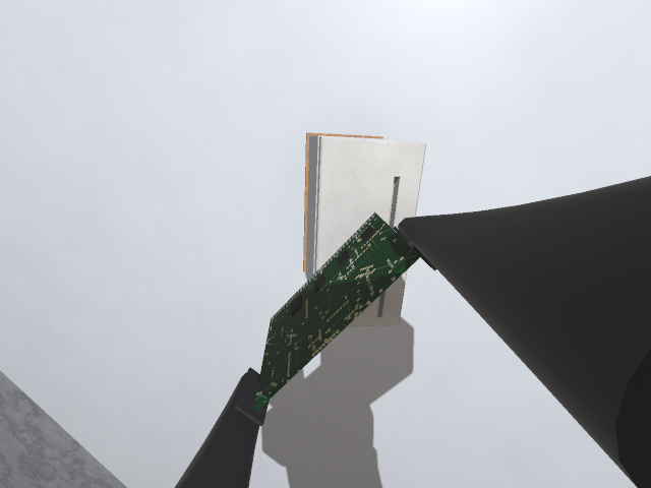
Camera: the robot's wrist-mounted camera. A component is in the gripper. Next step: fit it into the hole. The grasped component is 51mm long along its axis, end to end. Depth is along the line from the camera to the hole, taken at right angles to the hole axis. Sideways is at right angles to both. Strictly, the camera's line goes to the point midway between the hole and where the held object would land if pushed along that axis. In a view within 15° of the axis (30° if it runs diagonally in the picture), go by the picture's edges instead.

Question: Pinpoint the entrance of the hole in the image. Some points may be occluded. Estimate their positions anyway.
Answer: (387, 253)

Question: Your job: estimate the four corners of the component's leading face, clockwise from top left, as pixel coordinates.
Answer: (372, 214), (375, 216), (275, 318), (272, 316)

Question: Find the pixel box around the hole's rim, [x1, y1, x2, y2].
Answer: [377, 178, 399, 316]

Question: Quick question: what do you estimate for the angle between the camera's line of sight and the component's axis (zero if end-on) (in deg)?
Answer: 24°

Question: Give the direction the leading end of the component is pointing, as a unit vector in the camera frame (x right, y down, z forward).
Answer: [-0.08, -0.32, 0.94]

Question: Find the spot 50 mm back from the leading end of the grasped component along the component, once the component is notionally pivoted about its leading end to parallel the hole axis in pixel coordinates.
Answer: (338, 339)

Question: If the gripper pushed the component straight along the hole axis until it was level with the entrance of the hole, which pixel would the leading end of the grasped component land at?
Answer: (321, 266)

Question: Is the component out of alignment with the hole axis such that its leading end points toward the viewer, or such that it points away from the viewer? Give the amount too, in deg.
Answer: Away, 2°

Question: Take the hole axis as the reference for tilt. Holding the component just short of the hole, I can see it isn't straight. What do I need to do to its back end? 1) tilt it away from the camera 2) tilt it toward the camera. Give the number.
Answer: 1

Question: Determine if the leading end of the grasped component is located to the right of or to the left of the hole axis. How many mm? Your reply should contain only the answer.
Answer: Left, 30.4 mm

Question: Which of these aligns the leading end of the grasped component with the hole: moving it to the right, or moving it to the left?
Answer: Right

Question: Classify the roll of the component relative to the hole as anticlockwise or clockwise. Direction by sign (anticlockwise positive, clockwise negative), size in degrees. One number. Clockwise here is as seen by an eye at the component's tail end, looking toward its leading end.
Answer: -41

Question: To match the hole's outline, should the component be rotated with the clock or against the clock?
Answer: against
